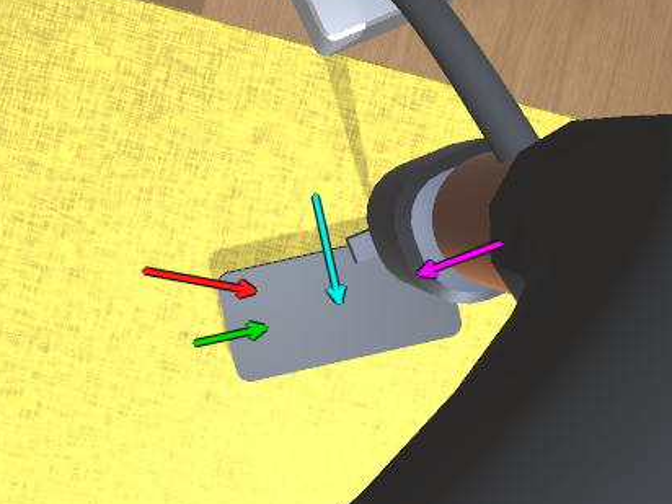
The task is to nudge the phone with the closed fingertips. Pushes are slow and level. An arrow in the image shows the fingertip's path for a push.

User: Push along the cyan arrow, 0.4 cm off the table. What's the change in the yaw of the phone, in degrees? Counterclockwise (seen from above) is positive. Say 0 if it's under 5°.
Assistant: 0
